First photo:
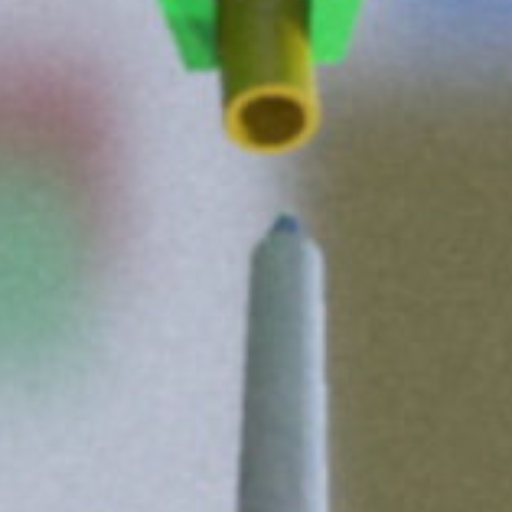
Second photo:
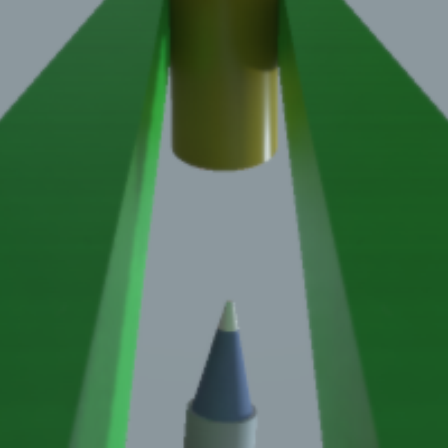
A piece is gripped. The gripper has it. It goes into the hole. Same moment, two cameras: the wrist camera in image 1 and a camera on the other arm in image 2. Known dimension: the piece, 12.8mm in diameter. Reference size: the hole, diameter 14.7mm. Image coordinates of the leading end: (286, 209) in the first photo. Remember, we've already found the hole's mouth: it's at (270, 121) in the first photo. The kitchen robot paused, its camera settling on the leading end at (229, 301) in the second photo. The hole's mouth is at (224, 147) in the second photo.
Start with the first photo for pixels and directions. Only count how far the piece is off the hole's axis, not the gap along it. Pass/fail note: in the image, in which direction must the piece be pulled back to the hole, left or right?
Left
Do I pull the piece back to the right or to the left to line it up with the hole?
left
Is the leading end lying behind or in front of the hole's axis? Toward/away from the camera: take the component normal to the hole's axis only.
in front
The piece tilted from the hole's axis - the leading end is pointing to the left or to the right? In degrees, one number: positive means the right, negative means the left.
4
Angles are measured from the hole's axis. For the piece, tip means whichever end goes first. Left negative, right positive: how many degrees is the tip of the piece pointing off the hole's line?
4°
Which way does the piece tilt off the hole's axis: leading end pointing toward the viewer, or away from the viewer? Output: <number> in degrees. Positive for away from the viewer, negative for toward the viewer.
19
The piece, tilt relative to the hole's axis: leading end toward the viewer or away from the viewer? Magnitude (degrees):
19° away
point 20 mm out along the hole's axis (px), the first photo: (278, 197)
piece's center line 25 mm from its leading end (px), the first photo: (284, 283)
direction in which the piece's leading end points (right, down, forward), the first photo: [0.03, -0.70, 0.72]
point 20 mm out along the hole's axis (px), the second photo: (225, 246)
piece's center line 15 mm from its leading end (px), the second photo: (223, 388)
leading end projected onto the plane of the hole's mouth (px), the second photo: (229, 161)
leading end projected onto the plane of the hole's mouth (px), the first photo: (274, 100)
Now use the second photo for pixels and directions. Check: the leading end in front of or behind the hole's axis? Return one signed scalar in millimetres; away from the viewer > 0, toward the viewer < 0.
-5.5
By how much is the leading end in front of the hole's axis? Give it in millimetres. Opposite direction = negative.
5.5
